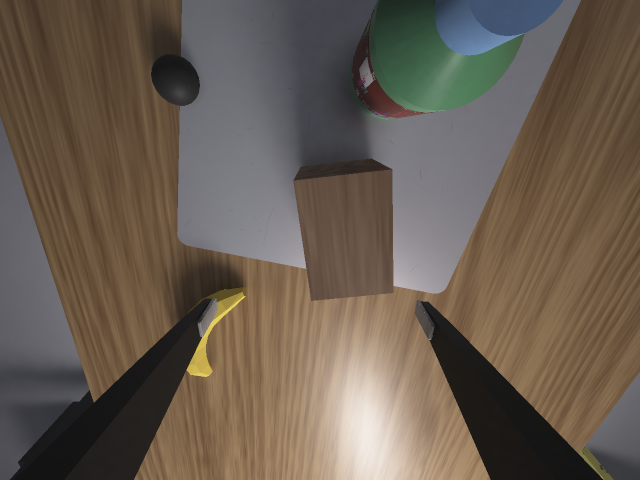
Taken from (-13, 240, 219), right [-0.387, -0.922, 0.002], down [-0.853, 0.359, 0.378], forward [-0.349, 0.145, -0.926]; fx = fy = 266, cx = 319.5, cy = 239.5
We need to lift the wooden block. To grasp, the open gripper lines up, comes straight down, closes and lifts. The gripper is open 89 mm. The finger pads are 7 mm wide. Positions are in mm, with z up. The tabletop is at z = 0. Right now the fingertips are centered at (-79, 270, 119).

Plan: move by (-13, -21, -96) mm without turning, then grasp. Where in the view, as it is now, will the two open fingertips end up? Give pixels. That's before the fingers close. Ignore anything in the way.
(292, 234) and (405, 236)

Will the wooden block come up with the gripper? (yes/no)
yes

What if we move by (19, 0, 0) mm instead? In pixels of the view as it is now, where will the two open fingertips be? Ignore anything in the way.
(194, 269) and (403, 272)

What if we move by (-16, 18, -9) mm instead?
(208, 328) and (382, 330)
